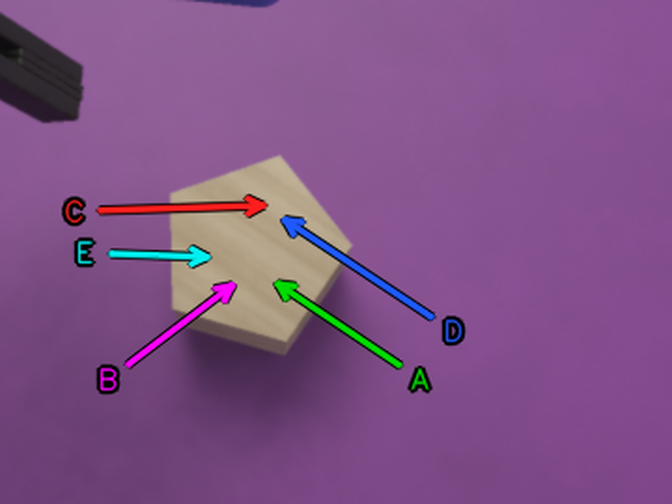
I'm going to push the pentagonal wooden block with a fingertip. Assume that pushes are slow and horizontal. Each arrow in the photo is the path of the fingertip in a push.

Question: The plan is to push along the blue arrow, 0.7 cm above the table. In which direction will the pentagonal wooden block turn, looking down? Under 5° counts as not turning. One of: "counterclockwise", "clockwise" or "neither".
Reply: counterclockwise
